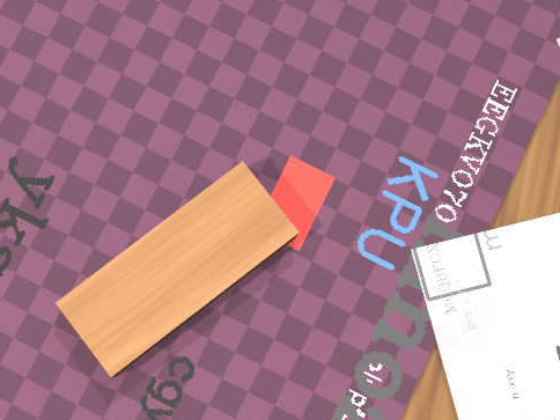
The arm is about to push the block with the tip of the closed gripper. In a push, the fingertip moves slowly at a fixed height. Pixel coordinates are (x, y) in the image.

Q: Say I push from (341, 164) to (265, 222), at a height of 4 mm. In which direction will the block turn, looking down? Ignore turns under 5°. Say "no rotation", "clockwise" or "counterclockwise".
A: no rotation
